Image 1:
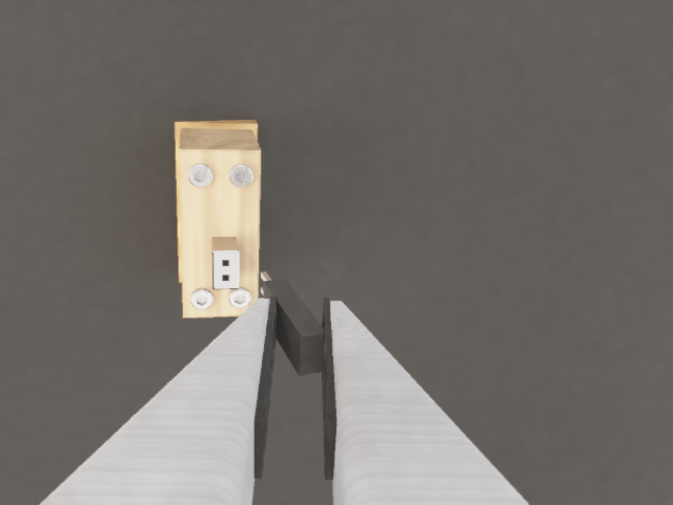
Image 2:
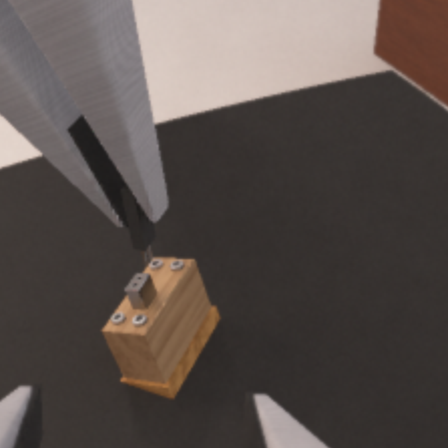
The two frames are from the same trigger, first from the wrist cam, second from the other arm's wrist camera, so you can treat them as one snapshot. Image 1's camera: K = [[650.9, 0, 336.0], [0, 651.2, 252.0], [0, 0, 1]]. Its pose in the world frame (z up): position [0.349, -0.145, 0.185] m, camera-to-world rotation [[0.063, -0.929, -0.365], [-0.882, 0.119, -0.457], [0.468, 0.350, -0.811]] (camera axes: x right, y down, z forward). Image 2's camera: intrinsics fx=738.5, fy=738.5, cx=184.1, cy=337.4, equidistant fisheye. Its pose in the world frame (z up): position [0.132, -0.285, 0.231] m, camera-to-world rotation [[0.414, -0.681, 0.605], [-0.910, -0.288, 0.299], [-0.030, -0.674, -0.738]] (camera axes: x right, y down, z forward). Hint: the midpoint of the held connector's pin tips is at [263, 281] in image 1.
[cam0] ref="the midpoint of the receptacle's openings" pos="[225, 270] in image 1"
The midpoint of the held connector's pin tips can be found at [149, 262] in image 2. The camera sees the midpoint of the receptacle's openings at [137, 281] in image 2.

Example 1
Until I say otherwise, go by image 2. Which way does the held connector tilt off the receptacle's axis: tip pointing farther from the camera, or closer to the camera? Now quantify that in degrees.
Farther, 6 degrees
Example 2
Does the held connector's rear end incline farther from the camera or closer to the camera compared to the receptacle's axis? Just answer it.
Closer
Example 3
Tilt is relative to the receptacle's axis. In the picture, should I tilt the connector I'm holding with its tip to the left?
No
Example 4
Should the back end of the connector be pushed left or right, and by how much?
Left, 8°
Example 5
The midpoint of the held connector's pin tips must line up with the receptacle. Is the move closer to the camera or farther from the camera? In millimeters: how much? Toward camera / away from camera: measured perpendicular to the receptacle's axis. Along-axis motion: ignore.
Farther, 4 mm
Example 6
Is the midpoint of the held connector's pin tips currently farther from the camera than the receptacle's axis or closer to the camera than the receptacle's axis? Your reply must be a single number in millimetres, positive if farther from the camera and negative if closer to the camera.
-4
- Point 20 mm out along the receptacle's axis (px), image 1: [230, 312]
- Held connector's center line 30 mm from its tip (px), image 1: [309, 350]
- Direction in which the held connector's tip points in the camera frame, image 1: [-0.36, -0.35, 0.86]
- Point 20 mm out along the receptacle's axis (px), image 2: [117, 234]
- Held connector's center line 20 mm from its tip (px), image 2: [138, 213]
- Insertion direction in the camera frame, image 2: [0.28, 0.73, 0.62]
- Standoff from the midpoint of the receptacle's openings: 8 mm
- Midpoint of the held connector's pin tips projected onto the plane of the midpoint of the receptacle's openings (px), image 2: [156, 280]
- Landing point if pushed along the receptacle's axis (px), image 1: [259, 267]
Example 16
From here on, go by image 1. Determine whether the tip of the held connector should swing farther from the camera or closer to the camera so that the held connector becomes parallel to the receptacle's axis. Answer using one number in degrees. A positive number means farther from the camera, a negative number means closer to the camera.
1
